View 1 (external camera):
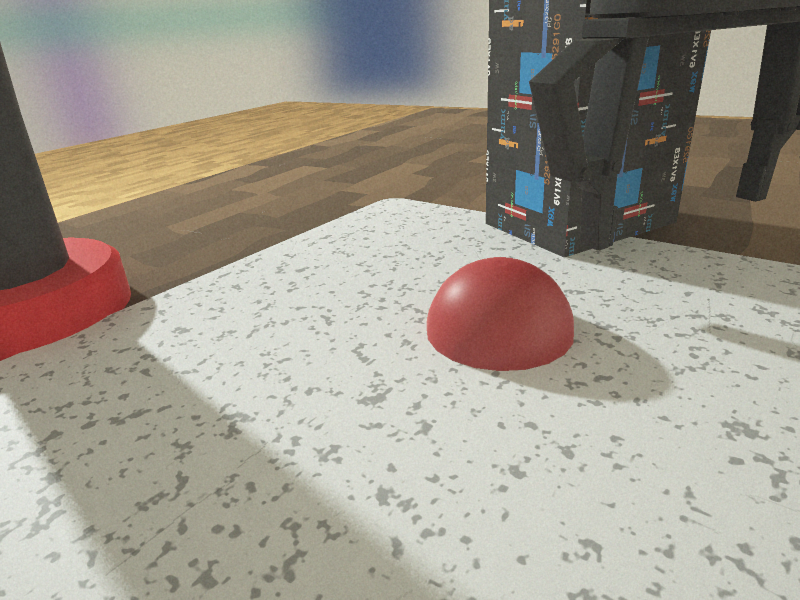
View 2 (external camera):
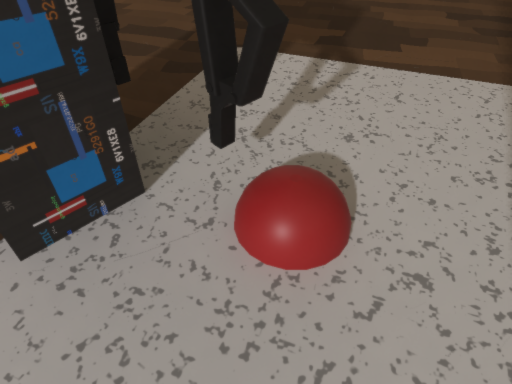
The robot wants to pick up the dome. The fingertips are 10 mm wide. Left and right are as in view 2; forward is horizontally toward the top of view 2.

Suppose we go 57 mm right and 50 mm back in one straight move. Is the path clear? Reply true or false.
false
